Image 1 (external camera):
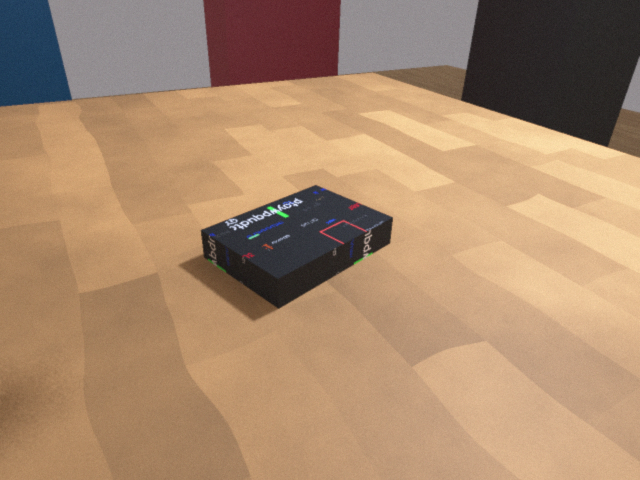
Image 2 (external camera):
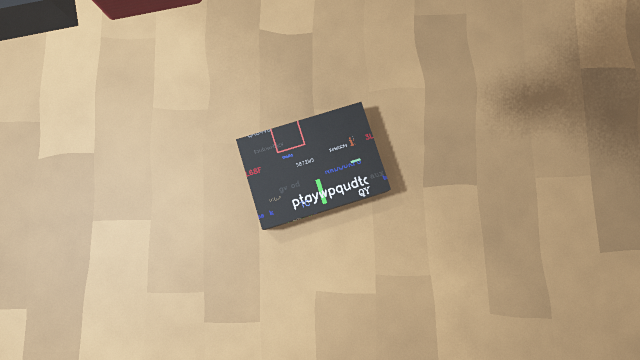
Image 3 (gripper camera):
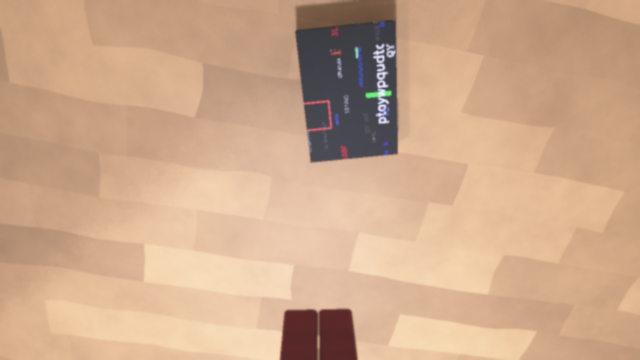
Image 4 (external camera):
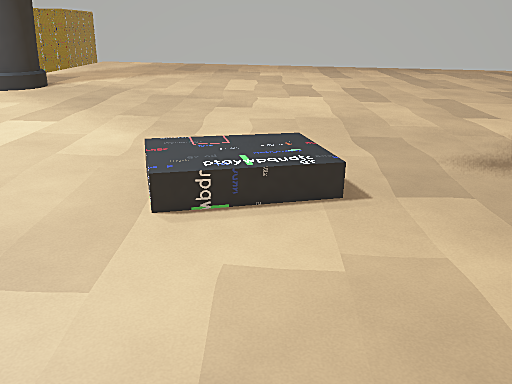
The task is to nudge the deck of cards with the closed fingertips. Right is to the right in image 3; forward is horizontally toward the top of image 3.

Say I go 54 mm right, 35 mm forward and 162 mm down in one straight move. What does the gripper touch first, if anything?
Nothing
